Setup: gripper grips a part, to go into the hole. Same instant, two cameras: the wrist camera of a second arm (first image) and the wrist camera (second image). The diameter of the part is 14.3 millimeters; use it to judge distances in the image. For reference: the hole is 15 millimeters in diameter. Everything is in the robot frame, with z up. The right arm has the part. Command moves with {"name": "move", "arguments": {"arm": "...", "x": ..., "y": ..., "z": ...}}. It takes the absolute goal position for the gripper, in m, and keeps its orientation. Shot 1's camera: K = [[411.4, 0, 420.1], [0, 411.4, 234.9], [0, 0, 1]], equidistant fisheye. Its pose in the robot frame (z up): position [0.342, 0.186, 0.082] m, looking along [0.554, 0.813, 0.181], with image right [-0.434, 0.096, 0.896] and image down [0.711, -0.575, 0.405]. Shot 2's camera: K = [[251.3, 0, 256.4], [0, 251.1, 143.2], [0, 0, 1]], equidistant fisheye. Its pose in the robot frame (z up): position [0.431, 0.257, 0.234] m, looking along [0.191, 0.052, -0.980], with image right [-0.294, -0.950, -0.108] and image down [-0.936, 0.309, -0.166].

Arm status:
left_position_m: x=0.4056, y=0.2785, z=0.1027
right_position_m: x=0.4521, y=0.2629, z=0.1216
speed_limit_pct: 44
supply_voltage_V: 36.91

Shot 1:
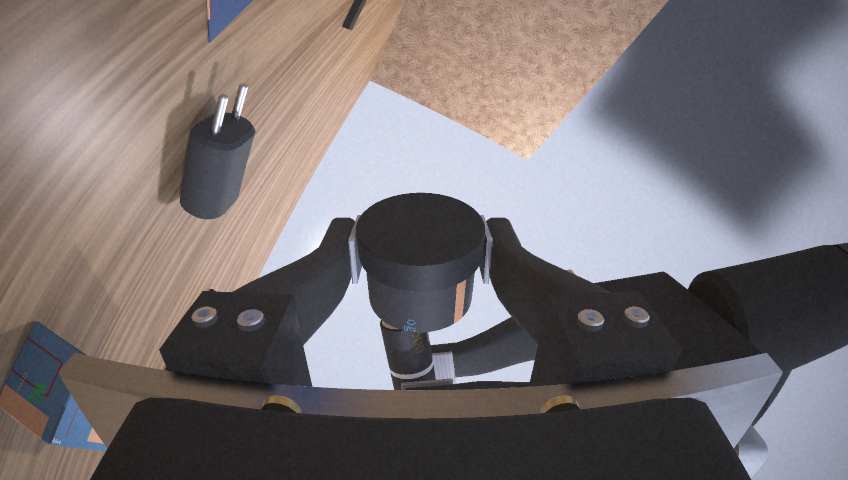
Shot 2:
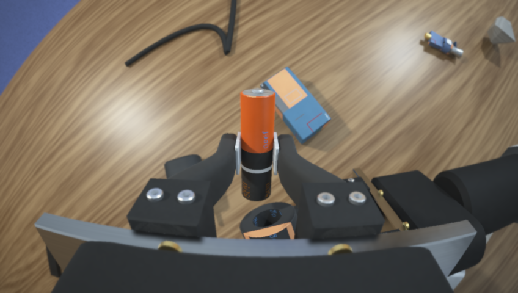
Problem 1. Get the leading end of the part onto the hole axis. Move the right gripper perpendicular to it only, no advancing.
{"name": "move", "arguments": {"arm": "right", "x": 0.4496, "y": 0.2615, "z": 0.1267}}
